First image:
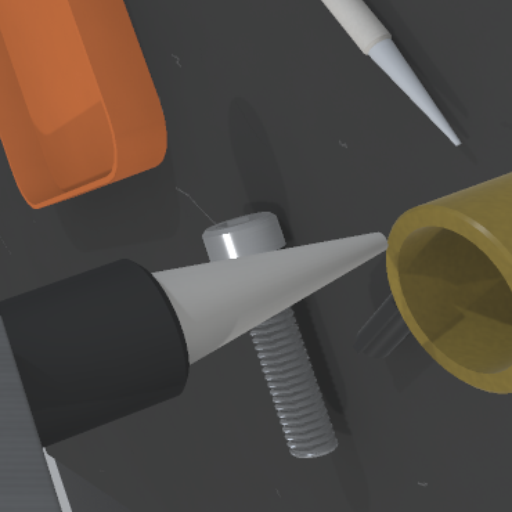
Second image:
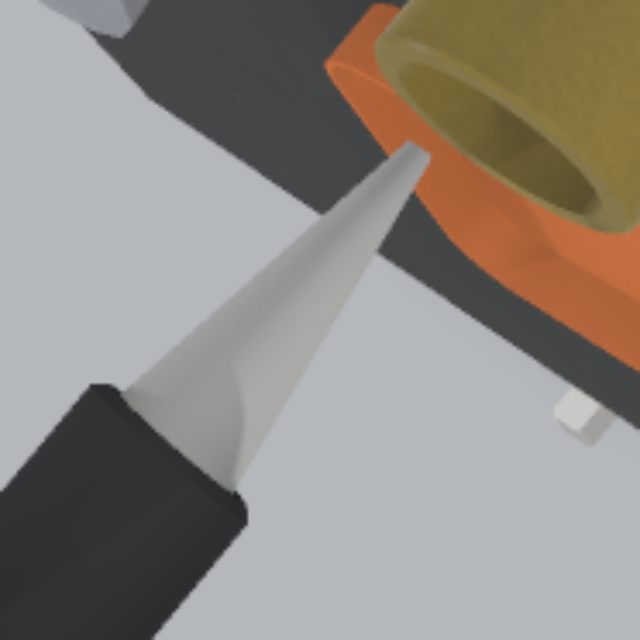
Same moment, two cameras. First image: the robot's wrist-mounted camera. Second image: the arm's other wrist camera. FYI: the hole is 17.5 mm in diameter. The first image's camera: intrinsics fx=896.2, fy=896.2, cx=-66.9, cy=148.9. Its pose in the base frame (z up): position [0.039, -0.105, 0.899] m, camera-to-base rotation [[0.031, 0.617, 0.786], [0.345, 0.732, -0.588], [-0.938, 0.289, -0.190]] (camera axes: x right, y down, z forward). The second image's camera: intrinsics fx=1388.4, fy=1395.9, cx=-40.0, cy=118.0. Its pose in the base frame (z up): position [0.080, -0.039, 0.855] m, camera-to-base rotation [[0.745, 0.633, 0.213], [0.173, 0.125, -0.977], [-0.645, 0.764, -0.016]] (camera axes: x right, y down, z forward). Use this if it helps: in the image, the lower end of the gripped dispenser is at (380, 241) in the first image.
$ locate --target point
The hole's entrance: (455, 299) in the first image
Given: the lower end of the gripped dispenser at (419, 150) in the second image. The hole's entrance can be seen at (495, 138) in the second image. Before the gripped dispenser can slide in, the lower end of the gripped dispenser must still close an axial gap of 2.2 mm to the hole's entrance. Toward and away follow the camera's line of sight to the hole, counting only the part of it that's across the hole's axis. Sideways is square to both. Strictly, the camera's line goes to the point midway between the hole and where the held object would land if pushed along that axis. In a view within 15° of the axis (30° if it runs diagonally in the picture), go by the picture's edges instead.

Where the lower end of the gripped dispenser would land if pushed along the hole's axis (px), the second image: (436, 129)
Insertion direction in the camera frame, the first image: [0.94, -0.29, 0.19]
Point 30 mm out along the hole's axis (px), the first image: (224, 388)
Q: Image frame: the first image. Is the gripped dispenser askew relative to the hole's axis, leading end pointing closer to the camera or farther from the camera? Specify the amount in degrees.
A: 0 deg
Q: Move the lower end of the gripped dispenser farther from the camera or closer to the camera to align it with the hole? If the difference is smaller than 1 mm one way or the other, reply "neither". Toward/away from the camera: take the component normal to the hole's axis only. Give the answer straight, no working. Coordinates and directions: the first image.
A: Closer
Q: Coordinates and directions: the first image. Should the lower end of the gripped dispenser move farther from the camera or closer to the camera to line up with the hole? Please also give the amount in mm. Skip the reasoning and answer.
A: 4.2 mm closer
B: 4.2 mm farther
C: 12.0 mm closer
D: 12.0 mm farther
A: A
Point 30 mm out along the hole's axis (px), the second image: (234, 453)
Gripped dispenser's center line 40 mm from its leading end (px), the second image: (101, 533)
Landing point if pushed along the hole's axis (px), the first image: (395, 235)
